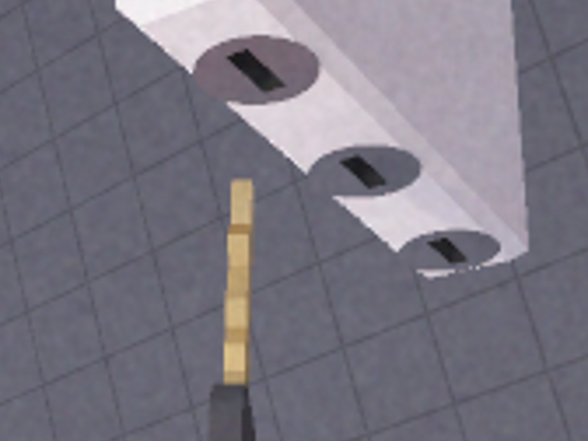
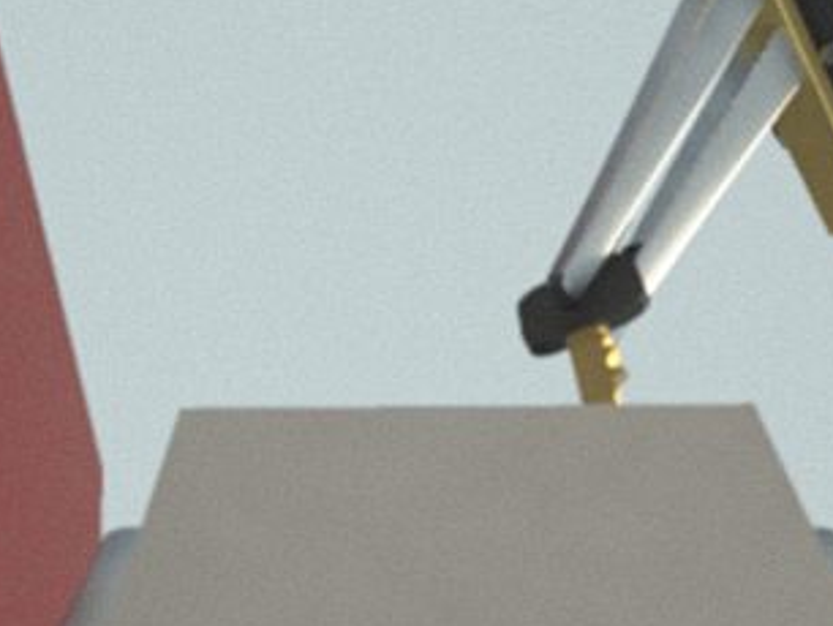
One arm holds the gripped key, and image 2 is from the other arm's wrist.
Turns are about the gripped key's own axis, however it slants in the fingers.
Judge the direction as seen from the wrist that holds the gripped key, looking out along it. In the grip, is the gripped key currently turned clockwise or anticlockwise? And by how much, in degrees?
anticlockwise, 6°

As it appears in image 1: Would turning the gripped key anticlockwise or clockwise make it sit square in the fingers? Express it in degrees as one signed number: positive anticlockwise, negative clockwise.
-6

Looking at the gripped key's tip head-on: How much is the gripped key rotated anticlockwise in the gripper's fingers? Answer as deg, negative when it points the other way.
-6
